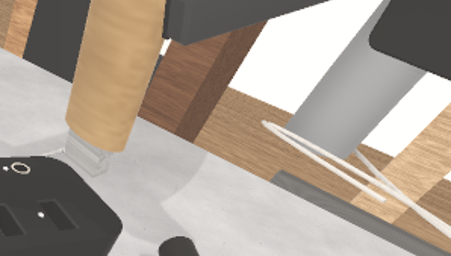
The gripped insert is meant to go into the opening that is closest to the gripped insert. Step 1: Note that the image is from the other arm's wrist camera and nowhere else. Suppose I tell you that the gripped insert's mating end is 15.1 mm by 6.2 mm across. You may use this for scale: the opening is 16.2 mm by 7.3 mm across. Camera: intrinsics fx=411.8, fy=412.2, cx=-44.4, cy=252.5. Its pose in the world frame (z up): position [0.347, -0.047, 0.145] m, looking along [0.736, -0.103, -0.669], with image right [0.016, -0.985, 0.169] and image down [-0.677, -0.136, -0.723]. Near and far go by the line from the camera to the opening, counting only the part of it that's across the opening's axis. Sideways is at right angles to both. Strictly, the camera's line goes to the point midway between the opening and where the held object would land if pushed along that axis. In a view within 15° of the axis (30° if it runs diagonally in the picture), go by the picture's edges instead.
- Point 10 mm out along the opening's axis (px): [67, 191]
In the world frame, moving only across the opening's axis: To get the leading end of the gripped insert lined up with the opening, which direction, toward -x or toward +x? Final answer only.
-x
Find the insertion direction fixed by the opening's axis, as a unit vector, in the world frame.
[0.00, 0.00, -1.00]
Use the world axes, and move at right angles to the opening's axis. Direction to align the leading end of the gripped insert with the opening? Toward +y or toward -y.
+y
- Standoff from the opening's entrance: 19.1 mm
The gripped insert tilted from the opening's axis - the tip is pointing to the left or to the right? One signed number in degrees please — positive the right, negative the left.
+6
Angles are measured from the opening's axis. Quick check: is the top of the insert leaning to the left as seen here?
Yes.
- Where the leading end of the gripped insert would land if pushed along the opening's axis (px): [65, 208]
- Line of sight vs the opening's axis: 57 degrees
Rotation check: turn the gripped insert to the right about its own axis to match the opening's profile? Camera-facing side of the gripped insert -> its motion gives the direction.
No
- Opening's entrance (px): [57, 213]
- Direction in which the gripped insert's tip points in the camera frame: [0.00, 0.65, 0.76]
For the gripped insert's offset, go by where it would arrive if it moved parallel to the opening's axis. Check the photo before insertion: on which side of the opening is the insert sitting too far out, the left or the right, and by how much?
The right, 1.8 mm
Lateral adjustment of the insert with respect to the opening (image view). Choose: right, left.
Left
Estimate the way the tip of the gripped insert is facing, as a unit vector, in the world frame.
[0.13, -0.17, -0.98]
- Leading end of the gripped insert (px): [84, 164]
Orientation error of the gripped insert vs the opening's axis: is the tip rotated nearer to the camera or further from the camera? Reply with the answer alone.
Further
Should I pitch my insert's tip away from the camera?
No.
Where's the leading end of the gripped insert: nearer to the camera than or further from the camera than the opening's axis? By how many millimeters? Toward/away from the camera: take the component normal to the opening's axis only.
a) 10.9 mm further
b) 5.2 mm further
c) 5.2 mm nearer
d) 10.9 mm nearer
b
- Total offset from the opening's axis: 5.5 mm
